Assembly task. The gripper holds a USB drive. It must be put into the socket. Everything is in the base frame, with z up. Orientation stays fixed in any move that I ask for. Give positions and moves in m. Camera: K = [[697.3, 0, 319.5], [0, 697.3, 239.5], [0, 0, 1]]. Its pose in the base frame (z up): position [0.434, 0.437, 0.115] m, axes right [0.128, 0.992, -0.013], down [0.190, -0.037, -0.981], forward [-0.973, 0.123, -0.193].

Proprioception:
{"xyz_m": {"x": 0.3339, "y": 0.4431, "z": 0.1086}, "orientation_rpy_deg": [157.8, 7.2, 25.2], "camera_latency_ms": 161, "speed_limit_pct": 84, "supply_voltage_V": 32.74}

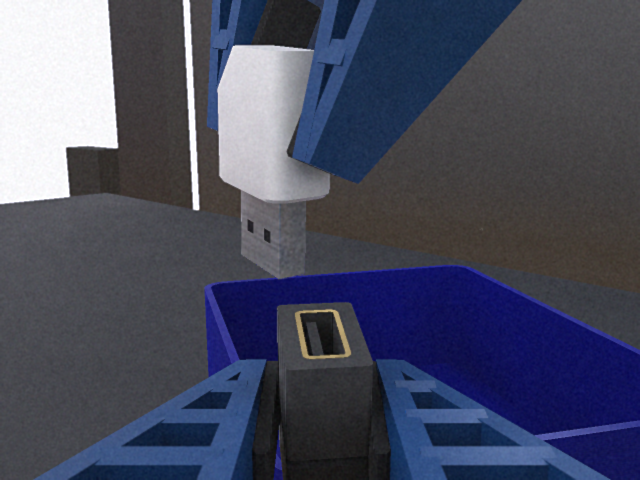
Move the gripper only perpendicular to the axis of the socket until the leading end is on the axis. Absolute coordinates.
{"x": 0.3496, "y": 0.4485, "z": 0.1062}
